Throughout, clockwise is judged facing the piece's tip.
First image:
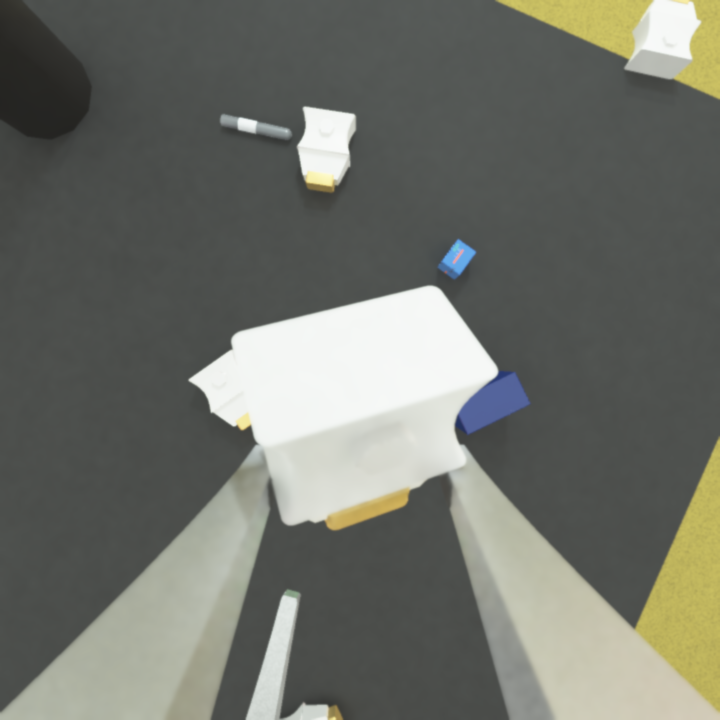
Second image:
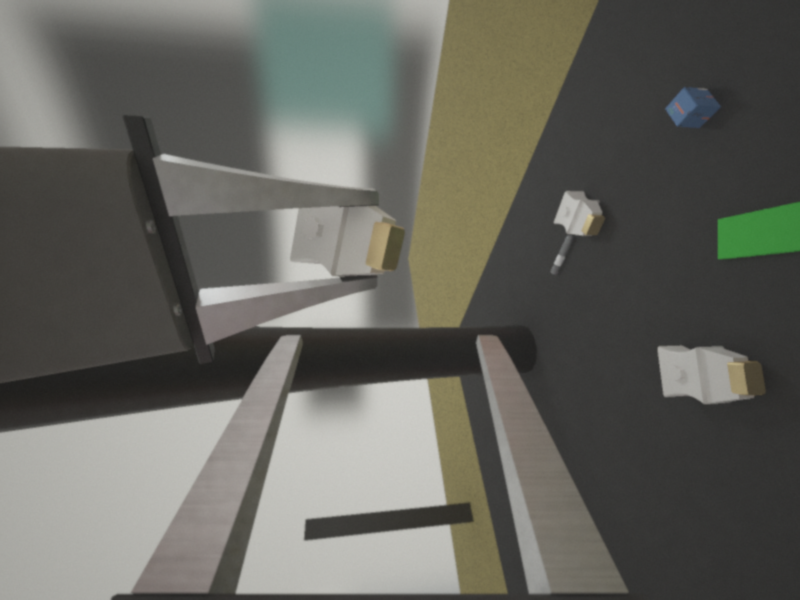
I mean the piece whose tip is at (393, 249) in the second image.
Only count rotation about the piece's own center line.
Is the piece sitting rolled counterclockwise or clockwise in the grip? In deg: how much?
clockwise, 19.9 degrees

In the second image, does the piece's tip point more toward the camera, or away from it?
toward
